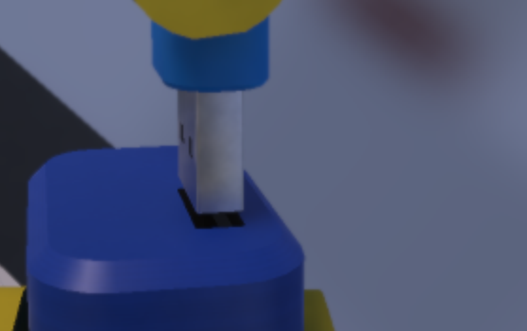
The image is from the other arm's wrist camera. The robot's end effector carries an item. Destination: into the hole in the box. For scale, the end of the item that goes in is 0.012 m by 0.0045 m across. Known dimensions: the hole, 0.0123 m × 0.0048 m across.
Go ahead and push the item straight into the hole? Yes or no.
Yes. It's lined up and straight, so slide it straight in.
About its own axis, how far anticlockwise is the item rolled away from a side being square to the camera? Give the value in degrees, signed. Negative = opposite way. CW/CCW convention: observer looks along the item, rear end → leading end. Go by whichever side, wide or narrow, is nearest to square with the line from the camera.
10.1
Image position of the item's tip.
[209, 194]
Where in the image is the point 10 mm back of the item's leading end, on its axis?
[208, 95]
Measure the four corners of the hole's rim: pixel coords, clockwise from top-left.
[176, 188], [221, 185], [246, 226], [195, 229]
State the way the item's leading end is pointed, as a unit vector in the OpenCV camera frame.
[0.01, 0.99, 0.14]
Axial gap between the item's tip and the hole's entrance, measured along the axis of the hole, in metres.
0.0012 m
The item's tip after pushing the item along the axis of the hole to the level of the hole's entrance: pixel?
[209, 206]
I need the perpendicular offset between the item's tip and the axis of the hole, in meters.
0.0000
